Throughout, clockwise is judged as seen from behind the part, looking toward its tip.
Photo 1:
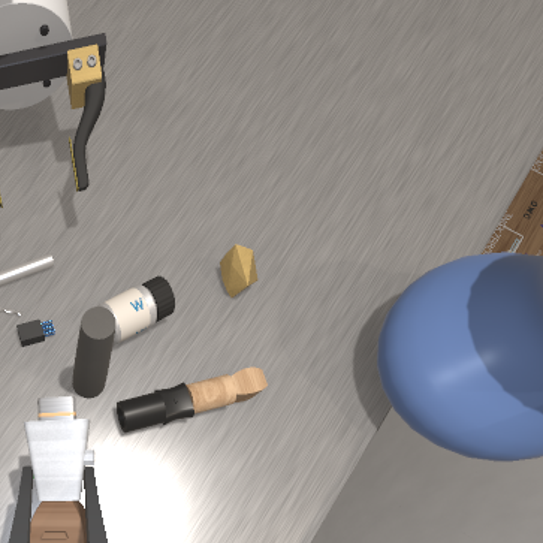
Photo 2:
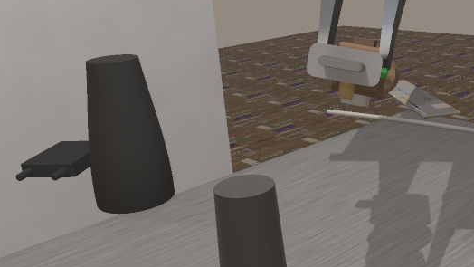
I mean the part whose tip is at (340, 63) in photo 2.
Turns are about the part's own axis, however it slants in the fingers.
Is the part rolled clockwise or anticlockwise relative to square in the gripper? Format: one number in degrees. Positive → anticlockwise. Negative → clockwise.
11.1
